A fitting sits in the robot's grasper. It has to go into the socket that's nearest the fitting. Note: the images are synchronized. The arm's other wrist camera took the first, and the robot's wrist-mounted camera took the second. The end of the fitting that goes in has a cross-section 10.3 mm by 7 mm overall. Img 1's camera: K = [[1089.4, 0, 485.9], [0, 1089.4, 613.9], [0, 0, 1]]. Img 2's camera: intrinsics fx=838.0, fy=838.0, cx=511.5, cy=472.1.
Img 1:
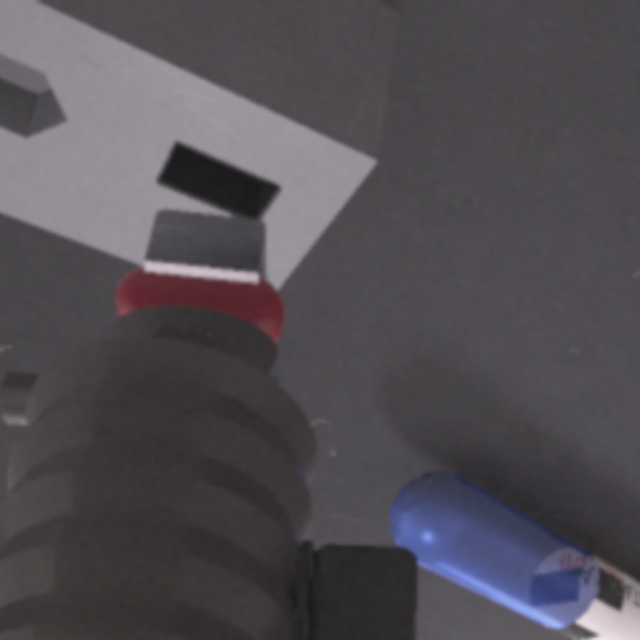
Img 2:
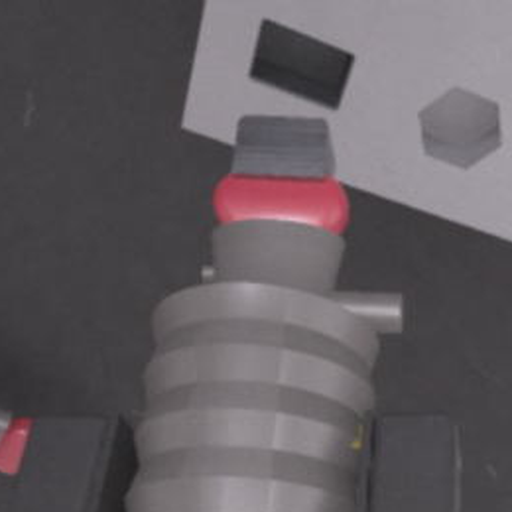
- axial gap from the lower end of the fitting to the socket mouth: 9.2 mm
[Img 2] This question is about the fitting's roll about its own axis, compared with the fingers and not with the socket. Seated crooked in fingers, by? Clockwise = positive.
+4°
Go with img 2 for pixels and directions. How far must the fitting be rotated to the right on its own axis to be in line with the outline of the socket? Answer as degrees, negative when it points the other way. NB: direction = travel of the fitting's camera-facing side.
23
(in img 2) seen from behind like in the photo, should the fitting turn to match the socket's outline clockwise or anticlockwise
clockwise
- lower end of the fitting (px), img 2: (289, 135)
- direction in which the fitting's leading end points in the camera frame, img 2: [0.00, -0.95, 0.32]
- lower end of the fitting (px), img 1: (214, 241)
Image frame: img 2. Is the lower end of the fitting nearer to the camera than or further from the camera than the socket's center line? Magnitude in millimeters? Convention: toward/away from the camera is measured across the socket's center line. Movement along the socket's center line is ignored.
further, 3.9 mm
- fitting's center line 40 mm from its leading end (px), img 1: (153, 561)
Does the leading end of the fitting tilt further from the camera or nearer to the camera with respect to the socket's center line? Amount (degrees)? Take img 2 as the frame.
nearer, 19°
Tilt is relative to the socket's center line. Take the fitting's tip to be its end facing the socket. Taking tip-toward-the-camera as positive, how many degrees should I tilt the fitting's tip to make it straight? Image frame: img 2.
-19 degrees
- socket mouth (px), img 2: (301, 67)
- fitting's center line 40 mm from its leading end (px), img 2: (258, 445)
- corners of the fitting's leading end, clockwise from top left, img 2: (244, 114), (324, 118), (331, 154), (256, 151)
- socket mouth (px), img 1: (218, 184)
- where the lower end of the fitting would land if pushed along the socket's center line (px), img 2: (294, 95)
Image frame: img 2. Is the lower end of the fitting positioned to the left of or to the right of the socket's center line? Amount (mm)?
left, 0.5 mm
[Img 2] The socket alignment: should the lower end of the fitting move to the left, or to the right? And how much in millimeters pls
right, 0.5 mm
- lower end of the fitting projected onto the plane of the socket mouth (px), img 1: (229, 164)
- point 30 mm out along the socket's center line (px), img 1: (167, 444)
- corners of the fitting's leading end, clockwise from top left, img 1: (164, 208), (261, 219), (262, 272), (169, 262)
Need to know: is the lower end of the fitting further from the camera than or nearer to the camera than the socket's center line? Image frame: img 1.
nearer
